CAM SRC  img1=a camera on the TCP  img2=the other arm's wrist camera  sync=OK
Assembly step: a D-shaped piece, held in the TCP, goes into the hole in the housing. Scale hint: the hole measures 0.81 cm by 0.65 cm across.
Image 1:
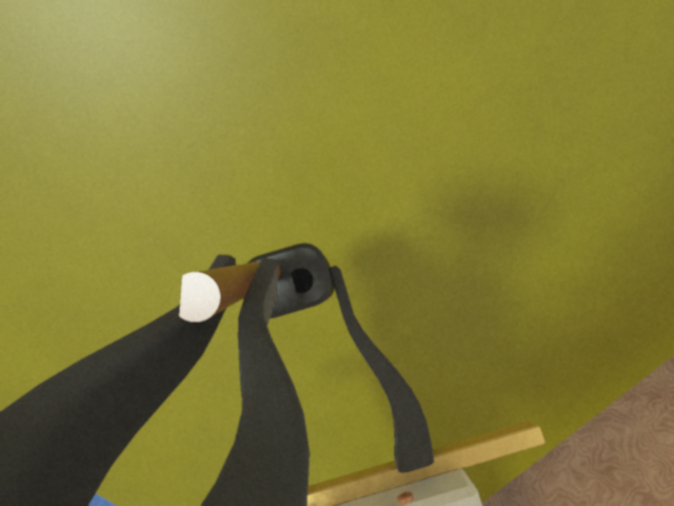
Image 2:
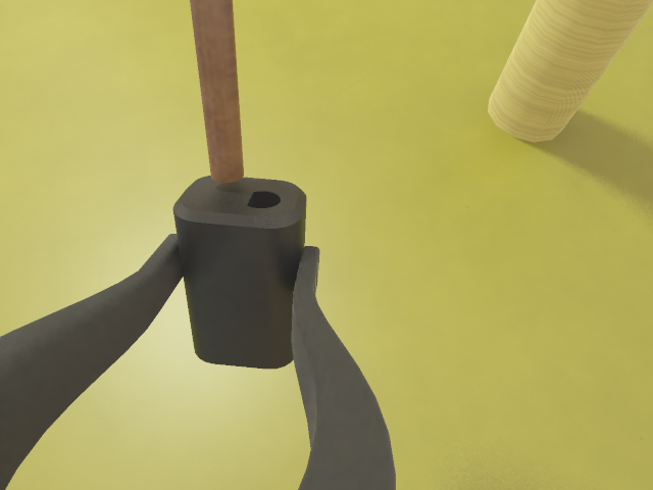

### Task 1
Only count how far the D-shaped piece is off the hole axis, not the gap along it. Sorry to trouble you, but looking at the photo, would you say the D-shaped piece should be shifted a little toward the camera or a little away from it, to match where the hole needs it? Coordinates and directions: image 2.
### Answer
toward
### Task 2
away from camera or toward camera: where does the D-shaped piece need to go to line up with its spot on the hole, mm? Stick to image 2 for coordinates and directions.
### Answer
toward camera, 7.5 mm
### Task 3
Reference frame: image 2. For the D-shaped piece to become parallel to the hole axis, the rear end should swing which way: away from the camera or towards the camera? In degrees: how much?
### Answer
away, 5°
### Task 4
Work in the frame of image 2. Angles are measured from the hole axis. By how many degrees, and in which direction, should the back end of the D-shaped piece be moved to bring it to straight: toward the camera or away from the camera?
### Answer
5°, away from the camera
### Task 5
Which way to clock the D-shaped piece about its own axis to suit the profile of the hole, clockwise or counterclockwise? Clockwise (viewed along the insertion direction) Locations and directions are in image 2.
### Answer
counterclockwise
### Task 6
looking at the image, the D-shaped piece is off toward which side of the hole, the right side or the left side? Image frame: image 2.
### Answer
the left side
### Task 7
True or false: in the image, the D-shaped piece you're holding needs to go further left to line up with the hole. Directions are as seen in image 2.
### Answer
False
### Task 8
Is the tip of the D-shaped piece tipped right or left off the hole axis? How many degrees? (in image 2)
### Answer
right, 1°
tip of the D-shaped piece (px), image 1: (268, 271)
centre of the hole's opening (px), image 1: (300, 280)
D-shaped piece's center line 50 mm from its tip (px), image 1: (231, 284)
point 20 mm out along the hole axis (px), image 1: (293, 279)
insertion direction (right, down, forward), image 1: [0.02, 0.08, 1.00]
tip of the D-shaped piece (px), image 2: (227, 174)
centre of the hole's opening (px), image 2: (261, 198)
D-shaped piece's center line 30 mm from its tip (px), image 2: (213, 27)
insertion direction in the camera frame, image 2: [-0.06, 0.83, 0.55]
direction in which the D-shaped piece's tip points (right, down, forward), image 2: [-0.06, 0.78, 0.62]
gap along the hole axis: 2.5 mm
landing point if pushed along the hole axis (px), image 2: (227, 184)
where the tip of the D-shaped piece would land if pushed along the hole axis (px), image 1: (269, 271)
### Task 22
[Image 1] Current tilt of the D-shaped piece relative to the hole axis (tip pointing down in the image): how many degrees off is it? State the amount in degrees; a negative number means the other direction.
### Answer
-5
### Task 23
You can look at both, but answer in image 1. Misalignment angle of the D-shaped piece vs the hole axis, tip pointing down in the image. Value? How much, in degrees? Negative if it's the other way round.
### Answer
-5
